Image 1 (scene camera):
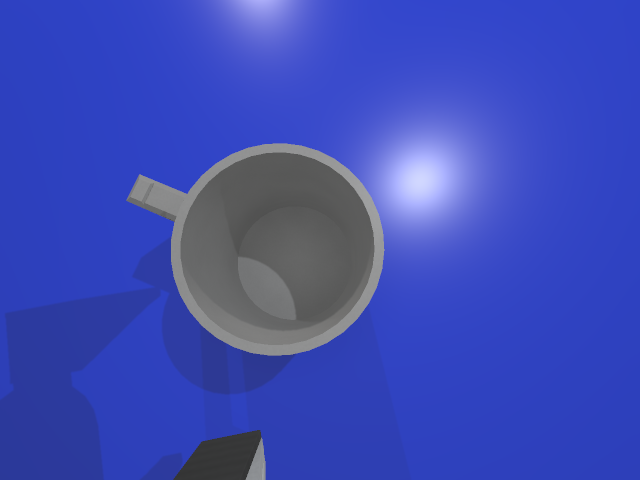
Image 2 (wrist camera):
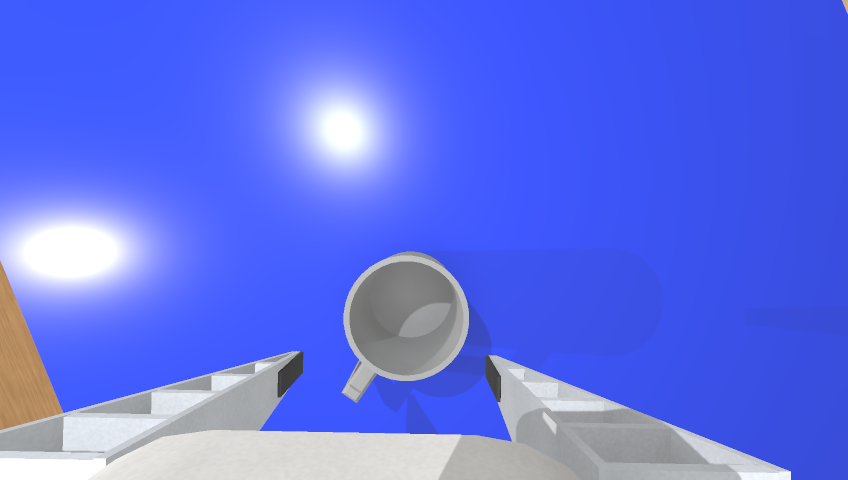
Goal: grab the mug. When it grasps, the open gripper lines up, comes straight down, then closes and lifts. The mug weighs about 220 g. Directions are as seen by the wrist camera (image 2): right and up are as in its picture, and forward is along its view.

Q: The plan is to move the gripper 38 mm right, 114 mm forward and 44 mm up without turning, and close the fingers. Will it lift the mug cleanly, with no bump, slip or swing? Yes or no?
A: No

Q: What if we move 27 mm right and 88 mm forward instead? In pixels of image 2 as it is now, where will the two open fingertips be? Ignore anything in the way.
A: (387, 318) and (504, 321)

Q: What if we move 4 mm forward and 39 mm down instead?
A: (305, 449) and (483, 452)

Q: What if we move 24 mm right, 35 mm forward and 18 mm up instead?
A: (371, 304) and (520, 307)
